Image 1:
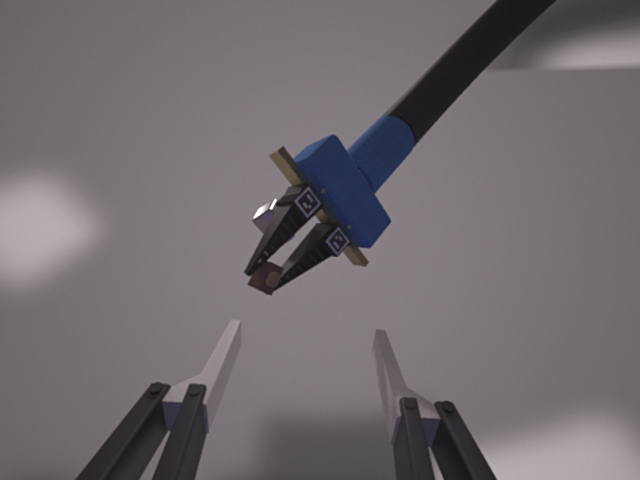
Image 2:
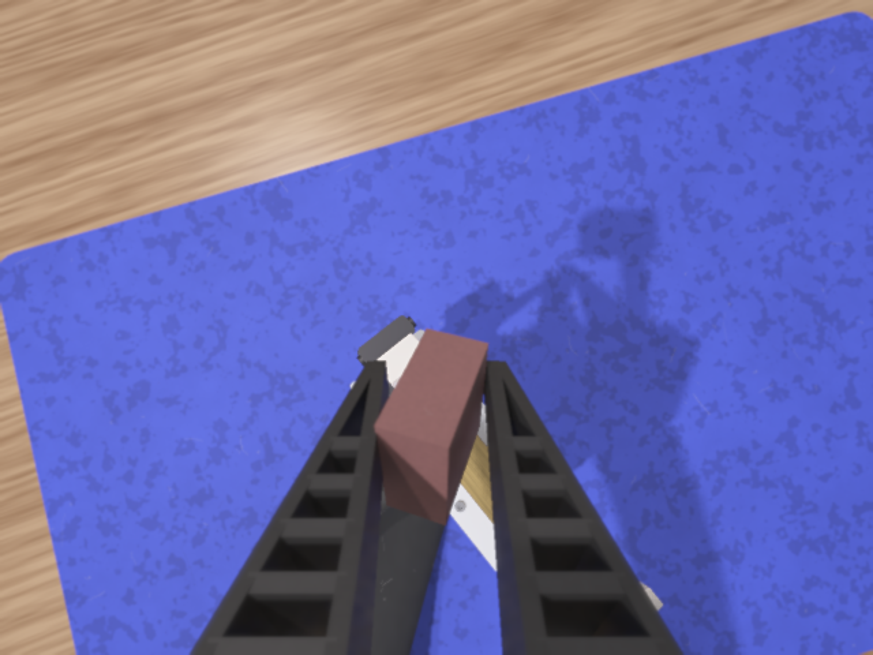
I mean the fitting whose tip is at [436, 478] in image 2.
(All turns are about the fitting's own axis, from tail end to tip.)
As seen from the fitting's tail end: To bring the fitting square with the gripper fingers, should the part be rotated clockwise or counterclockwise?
counterclockwise

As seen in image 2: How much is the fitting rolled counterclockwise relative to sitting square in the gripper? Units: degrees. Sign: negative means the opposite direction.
-19

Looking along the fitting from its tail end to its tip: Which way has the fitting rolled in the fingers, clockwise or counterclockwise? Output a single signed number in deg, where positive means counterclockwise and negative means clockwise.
-19

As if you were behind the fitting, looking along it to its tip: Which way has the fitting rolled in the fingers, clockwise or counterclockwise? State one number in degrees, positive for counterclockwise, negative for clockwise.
-19
